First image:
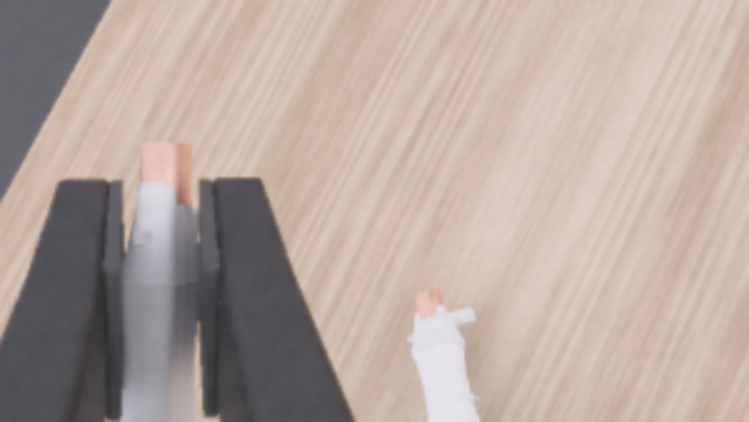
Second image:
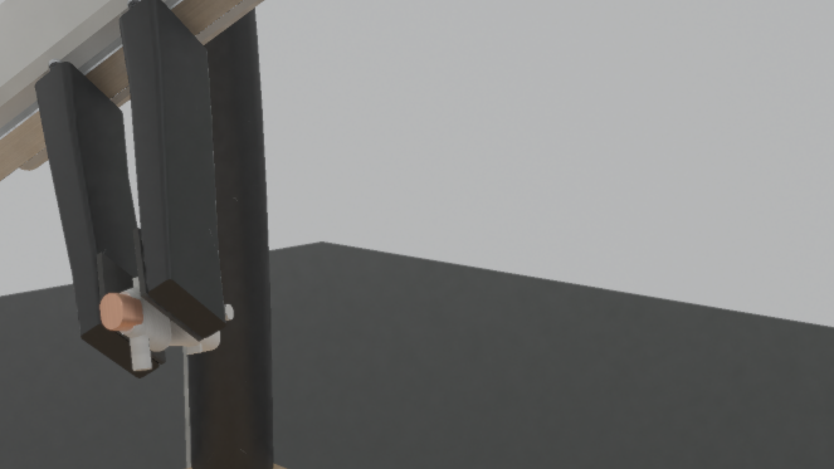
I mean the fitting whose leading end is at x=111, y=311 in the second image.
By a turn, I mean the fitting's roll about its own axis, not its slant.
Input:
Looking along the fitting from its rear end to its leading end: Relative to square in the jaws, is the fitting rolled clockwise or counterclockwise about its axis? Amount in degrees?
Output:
counterclockwise, 20°
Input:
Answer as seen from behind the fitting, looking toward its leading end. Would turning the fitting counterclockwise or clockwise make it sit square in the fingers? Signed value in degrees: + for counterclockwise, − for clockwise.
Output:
-20
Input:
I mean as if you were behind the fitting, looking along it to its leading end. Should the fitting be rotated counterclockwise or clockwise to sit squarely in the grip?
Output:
clockwise
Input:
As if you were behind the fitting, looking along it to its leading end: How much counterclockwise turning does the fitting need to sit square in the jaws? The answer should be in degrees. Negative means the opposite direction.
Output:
-20
